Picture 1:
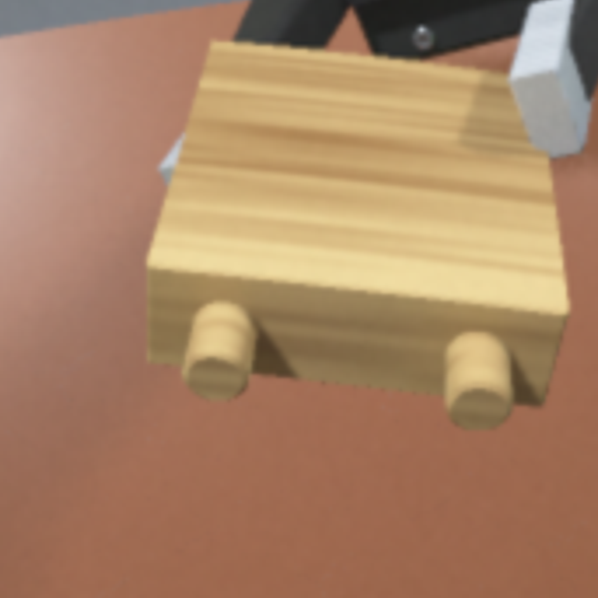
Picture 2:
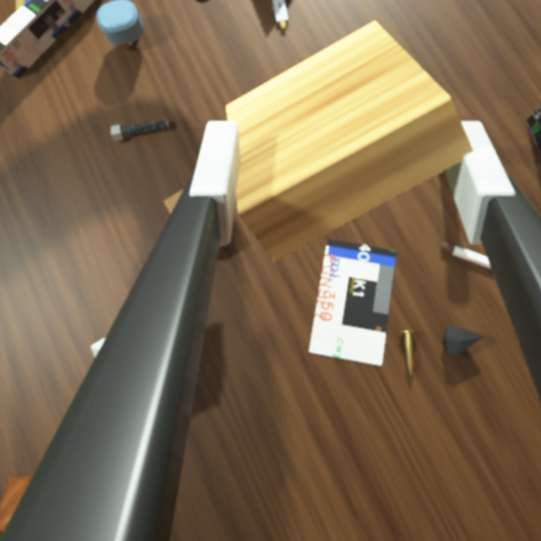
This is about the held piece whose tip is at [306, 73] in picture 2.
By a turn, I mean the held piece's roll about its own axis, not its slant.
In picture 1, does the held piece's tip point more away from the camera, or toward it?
toward
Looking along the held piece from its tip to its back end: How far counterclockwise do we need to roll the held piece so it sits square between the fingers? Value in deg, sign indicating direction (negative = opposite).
+28.2
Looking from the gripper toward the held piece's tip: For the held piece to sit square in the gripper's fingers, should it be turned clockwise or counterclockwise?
clockwise
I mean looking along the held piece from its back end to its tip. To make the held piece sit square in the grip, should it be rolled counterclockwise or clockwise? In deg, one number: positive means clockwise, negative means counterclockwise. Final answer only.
+28.2
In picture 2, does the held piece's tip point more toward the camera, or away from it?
away
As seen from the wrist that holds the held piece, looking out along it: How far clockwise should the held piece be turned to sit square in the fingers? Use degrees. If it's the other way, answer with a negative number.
+28.2
